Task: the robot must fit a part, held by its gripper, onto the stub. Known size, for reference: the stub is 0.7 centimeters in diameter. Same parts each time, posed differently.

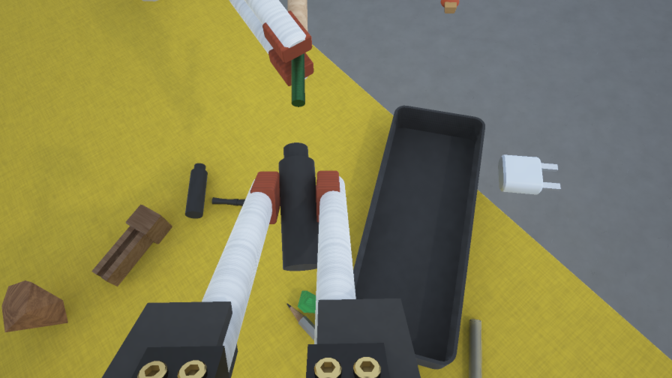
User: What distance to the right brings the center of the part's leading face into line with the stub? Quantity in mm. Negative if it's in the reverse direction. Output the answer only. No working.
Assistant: 1.5

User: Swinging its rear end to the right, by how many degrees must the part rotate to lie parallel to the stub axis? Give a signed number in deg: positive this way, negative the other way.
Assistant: -2.7

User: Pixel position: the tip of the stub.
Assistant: [298, 103]

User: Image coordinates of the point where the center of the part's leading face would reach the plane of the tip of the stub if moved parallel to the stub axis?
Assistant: [295, 103]

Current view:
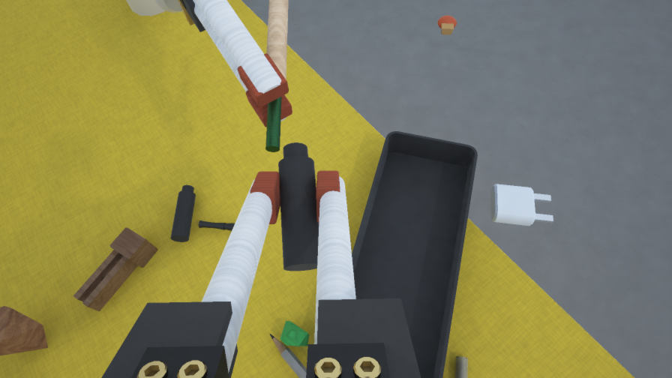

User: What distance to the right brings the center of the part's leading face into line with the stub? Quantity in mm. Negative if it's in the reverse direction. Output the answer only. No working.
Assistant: -10.9

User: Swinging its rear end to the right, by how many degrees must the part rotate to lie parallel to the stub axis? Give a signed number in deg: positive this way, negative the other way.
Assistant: -4.4

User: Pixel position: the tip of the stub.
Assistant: [272, 149]

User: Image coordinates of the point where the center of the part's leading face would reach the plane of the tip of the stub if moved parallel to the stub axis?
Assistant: [295, 146]

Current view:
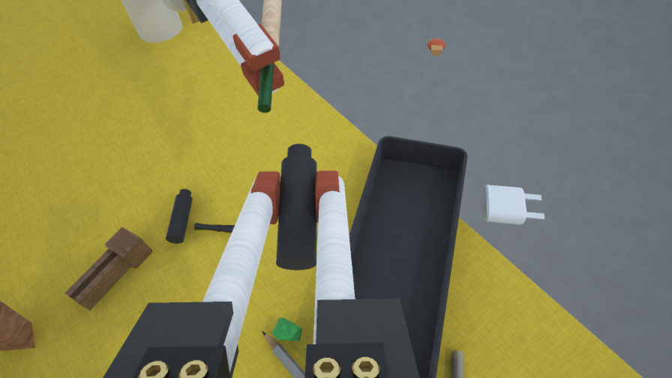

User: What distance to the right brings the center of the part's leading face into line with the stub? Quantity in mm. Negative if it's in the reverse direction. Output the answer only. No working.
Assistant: -18.9

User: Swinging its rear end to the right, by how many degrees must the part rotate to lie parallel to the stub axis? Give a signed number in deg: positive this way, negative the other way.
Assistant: 0.2

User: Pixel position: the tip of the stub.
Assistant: [264, 108]

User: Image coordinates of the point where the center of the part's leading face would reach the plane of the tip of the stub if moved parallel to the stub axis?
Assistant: [300, 108]

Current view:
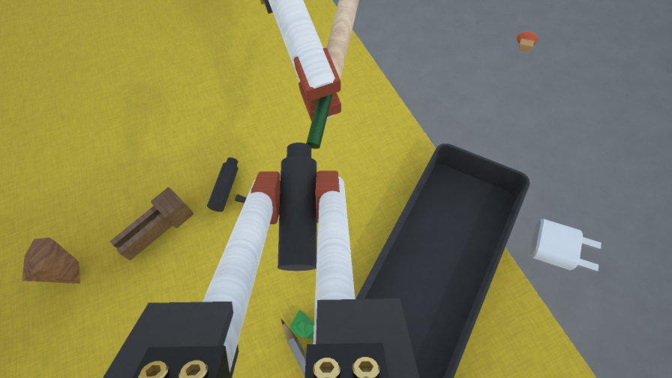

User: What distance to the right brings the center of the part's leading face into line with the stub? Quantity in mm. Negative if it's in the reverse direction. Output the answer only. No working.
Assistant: 6.2

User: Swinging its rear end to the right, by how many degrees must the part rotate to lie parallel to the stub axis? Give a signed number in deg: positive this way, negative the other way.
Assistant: -12.3

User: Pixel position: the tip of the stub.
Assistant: [312, 145]

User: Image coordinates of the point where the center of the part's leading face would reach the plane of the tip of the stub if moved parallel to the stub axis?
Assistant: [300, 143]

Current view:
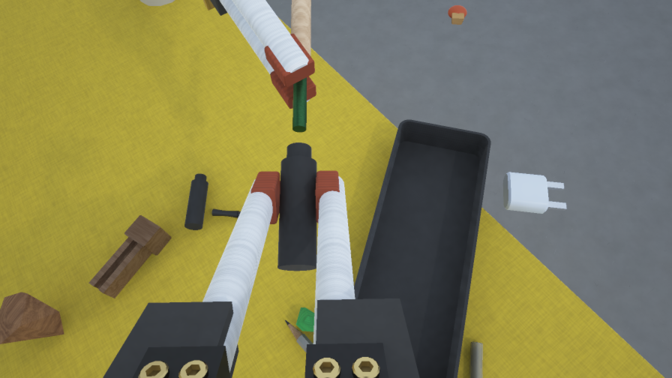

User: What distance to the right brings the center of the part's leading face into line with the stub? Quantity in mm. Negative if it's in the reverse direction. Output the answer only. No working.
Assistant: 0.0

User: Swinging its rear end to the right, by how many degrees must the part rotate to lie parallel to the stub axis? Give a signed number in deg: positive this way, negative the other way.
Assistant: 0.0

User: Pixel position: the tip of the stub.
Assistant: [299, 129]

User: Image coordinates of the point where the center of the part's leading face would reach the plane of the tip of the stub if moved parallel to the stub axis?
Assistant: [299, 129]

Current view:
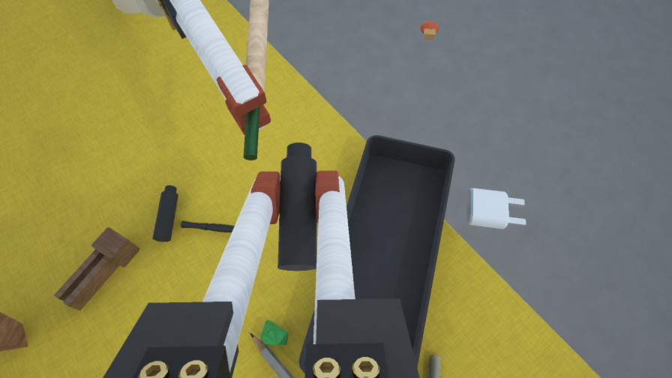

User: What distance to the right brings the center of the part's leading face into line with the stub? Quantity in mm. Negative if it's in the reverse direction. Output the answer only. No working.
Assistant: -23.9

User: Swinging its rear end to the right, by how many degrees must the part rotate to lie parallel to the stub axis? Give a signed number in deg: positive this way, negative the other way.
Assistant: 0.0

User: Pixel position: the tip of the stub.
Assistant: [250, 157]

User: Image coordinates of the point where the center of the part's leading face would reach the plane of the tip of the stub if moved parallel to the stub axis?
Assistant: [299, 147]

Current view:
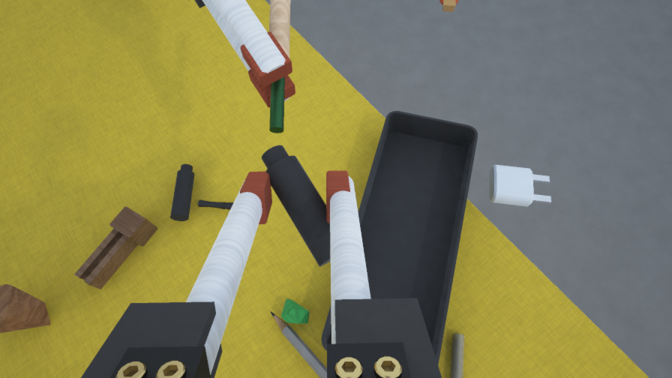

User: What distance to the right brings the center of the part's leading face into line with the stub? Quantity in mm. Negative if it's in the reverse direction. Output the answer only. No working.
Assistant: 1.8

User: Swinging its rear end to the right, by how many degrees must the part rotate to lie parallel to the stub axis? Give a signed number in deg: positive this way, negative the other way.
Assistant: -30.8

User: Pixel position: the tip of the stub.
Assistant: [276, 130]

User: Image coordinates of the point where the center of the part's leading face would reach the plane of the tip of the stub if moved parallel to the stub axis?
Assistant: [272, 129]

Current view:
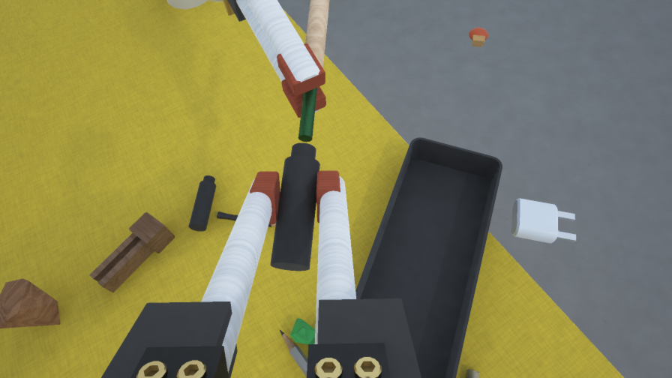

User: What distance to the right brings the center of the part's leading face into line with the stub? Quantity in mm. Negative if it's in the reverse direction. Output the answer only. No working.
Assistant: 0.0

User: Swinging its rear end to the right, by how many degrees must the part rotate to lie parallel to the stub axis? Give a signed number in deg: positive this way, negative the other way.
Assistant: 0.6

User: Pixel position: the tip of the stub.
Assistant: [305, 138]

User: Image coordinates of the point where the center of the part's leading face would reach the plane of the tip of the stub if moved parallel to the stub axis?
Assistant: [305, 138]
